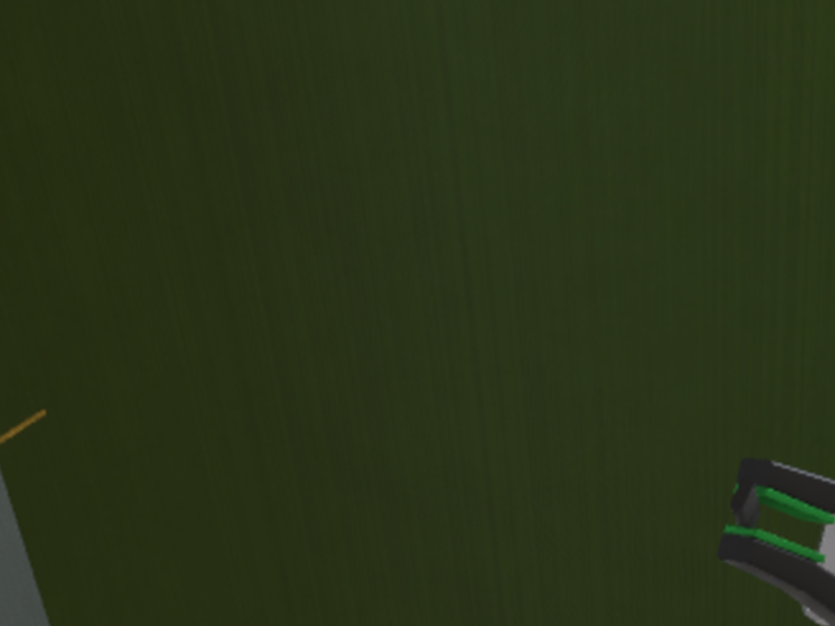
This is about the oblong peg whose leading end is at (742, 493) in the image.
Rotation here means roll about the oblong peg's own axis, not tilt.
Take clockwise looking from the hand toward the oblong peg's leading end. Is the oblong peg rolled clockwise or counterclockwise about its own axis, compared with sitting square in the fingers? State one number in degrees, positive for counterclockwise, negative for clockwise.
11.0
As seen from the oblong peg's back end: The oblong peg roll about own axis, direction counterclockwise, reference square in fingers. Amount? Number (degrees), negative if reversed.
11.0
